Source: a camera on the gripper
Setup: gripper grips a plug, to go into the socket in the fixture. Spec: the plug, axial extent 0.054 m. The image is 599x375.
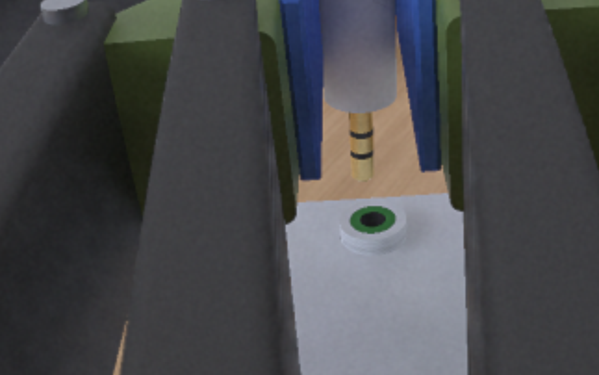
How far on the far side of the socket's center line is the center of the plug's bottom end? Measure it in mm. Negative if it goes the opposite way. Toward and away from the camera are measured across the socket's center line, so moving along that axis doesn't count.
-3

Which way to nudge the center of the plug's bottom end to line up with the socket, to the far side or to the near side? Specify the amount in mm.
3 mm to the far side

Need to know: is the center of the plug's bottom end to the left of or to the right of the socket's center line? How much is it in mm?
1 mm left

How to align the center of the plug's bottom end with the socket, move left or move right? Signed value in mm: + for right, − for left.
1
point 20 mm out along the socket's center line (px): (364, 110)
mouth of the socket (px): (372, 219)
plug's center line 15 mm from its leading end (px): (360, 89)

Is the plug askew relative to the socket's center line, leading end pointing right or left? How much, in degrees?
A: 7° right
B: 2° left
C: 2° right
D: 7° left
B
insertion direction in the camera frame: [0.09, 0.89, 0.44]
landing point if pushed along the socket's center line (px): (366, 230)
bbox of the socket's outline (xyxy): [359, 211, 385, 227]
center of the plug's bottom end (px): (362, 176)
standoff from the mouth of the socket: 10 mm
